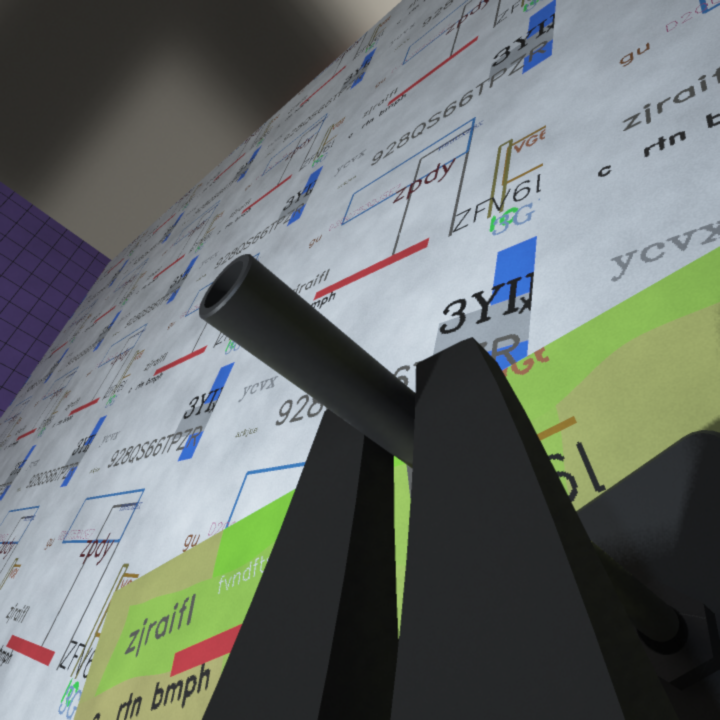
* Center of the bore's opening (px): [661, 628]
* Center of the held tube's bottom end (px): [658, 620]
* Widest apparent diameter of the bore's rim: 53 px
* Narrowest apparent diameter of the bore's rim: 45 px
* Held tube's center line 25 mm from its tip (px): [597, 573]
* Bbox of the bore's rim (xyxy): [637, 604, 687, 653]
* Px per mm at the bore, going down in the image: 6.5
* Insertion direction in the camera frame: [0.66, 0.54, 0.52]
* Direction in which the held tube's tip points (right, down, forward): [0.66, 0.54, 0.52]
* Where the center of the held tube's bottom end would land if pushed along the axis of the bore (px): [662, 624]

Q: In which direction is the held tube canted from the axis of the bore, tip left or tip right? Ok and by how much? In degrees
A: 0°

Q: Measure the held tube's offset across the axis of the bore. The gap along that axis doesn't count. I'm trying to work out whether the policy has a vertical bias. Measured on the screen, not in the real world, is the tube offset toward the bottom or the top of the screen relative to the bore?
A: Top

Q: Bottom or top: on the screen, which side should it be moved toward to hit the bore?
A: bottom
